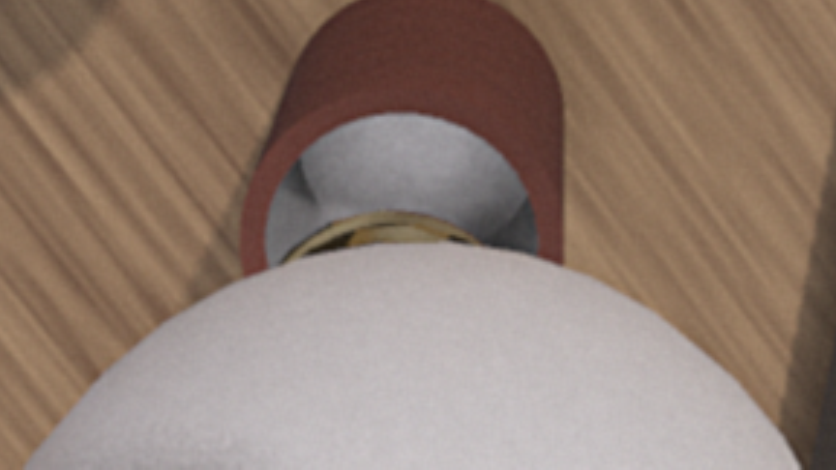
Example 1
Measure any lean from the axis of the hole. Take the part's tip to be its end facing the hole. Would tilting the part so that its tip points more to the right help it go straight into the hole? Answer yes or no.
yes
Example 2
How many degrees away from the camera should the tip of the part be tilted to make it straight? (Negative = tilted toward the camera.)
-6°
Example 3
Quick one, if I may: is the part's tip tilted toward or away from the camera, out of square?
Away
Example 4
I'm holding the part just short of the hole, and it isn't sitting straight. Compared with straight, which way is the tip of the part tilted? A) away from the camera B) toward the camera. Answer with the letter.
A
